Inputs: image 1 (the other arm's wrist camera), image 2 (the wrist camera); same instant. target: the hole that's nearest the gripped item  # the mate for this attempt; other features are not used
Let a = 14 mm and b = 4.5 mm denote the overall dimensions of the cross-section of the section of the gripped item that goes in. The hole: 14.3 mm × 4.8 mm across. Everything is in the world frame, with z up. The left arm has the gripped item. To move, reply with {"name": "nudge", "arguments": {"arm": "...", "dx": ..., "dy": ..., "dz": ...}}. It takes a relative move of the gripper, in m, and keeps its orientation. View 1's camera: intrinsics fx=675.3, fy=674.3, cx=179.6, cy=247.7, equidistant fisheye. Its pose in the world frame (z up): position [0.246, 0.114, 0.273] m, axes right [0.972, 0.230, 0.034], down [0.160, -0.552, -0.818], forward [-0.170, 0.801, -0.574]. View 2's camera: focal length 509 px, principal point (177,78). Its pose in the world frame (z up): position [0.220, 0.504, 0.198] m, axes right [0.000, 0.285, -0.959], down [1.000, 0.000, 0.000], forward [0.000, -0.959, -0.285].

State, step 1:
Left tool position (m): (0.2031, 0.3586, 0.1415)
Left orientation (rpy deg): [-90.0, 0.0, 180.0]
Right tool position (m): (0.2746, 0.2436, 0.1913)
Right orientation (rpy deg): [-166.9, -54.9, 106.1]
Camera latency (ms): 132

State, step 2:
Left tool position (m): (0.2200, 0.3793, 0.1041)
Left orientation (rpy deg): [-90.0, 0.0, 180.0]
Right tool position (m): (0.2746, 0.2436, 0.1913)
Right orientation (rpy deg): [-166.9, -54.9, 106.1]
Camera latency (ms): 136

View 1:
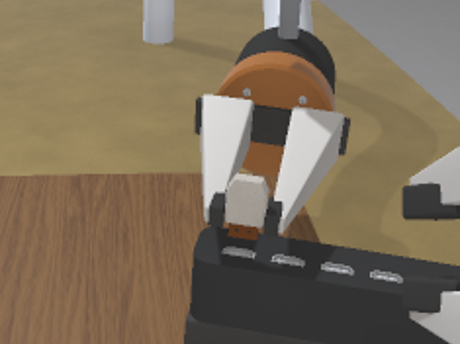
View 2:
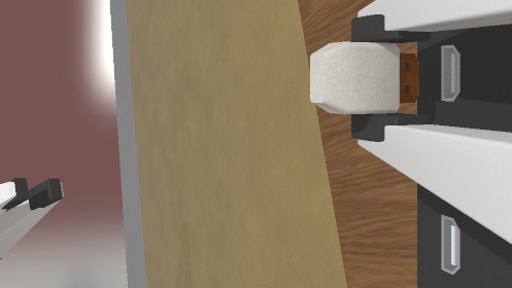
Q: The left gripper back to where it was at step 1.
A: {"name": "nudge", "arguments": {"arm": "left", "dx": -0.0169, "dy": -0.0207, "dz": 0.0374}}
